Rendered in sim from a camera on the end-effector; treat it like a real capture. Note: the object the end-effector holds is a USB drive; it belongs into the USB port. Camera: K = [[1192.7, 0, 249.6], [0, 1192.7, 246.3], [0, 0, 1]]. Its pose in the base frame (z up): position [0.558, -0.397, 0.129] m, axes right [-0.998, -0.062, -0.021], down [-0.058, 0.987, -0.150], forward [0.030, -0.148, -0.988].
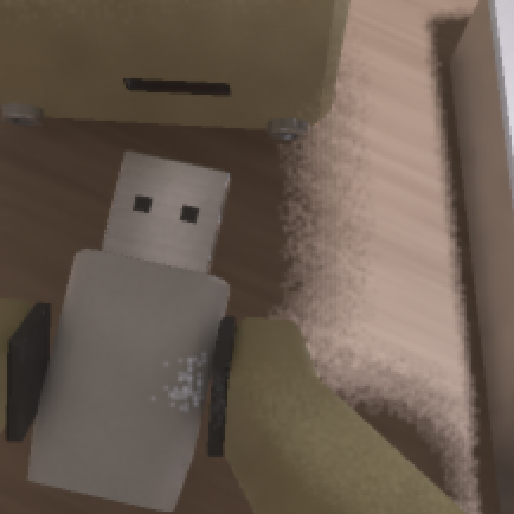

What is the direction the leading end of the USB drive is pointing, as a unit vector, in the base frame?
[-0.15, -0.99, -0.02]
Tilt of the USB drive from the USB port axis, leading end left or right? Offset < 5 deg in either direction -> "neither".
Right
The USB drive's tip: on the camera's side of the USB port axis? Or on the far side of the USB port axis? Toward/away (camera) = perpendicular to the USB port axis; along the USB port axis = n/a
Camera's side
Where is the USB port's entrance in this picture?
(177, 86)
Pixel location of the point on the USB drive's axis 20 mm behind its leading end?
(138, 337)
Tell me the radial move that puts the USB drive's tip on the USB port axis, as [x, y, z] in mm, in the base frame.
[1.7, 0.0, -8.6]
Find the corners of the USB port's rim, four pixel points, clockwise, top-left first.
(124, 78), (227, 84), (228, 95), (129, 89)
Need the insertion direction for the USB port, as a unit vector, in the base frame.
[0.00, -1.00, 0.00]
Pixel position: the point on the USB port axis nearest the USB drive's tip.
(170, 179)
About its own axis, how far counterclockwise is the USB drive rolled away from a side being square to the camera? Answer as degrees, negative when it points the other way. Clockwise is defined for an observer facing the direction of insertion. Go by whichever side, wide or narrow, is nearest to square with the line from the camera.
6.3
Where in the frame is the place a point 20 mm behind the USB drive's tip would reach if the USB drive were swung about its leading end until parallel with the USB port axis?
(166, 341)
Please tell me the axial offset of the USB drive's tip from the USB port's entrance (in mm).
11.5
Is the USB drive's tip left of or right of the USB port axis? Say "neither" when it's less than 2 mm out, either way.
neither
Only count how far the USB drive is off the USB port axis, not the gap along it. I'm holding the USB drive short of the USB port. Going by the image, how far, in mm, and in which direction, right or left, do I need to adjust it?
0.8 mm, left
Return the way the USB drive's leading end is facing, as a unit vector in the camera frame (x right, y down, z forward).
[0.21, -0.96, 0.16]
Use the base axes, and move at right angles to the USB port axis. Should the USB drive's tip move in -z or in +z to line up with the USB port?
-z
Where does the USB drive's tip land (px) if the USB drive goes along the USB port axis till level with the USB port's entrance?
(186, 66)
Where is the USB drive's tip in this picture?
(178, 164)
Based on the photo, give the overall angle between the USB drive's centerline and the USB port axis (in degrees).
8.9
